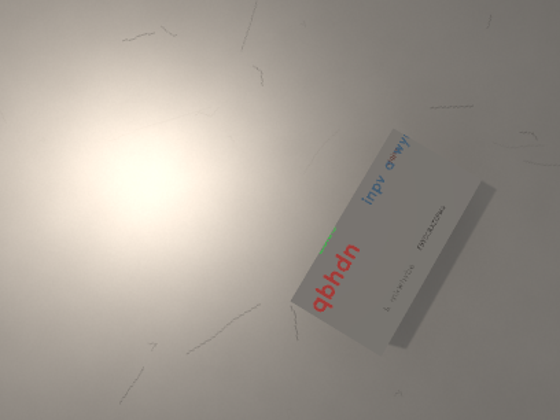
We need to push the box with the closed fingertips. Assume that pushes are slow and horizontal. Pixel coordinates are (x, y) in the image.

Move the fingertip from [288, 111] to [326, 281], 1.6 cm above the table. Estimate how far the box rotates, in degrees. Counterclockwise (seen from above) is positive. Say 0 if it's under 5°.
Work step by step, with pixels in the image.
In the image, it goes mostly down.
The center of mass is at [386, 238].
The push's line passes left of the center of mass.
Pushing down, left of the center of mass, turns it counterclockwise.
Answer: 21
